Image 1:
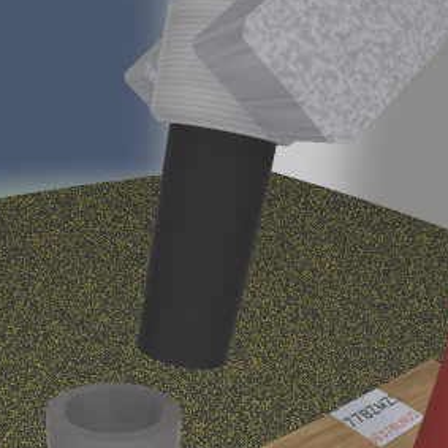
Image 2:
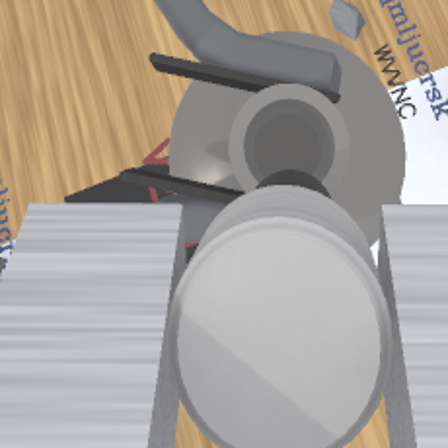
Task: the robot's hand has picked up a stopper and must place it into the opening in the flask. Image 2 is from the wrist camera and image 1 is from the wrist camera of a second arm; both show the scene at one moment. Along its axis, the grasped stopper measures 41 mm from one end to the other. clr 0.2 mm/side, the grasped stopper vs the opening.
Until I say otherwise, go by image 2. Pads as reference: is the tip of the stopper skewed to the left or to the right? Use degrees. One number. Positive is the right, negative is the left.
2

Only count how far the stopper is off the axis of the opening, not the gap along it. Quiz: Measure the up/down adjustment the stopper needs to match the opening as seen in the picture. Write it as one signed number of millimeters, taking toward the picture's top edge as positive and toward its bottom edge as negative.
+8.4 mm

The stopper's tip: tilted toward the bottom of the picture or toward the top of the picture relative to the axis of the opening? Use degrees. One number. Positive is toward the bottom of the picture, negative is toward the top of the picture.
-8

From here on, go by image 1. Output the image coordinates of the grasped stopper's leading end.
[181, 351]

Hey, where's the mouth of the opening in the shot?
[113, 409]

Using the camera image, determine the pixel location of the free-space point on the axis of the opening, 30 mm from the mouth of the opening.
[114, 155]

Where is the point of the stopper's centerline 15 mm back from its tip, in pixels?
[205, 228]

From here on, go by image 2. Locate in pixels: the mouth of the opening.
[289, 146]

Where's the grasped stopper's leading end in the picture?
[290, 216]

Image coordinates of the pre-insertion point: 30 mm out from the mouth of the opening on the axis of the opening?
[291, 140]

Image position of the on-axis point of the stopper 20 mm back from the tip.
[286, 261]

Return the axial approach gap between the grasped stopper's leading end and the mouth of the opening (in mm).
7.0

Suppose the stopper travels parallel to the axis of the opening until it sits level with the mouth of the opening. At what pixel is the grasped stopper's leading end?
[290, 213]

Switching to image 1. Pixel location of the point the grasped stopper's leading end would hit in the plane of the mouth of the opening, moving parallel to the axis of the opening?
[179, 403]

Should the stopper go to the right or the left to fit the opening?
It should go to the left.

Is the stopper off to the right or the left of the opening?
It's off to the right.
